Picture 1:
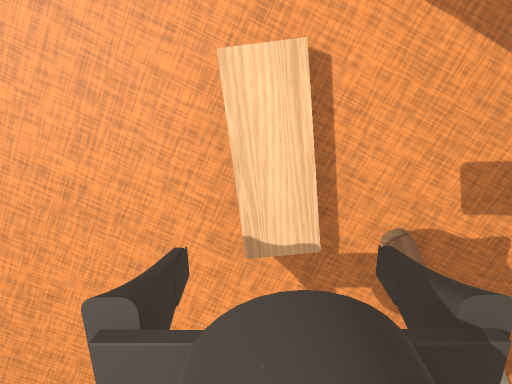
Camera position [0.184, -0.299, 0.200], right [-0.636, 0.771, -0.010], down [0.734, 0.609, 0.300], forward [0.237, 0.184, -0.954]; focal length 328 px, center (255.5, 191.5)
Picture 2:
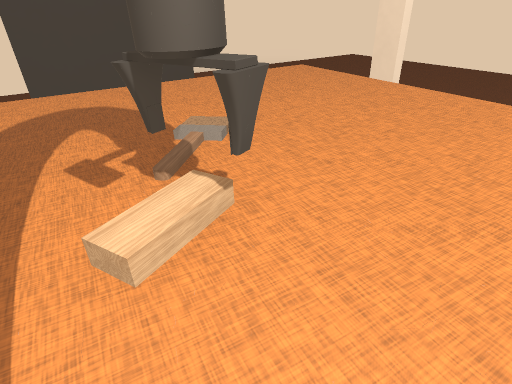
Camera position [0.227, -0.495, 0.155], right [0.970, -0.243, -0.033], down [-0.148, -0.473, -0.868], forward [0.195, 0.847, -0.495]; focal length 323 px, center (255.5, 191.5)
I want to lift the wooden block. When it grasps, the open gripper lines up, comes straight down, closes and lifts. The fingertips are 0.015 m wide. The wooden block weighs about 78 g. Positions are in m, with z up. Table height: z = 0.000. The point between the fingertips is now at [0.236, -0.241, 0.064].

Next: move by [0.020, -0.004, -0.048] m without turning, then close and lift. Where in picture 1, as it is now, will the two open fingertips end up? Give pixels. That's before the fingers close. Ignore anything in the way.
[179, 240] and [321, 238]

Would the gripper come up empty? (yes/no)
no
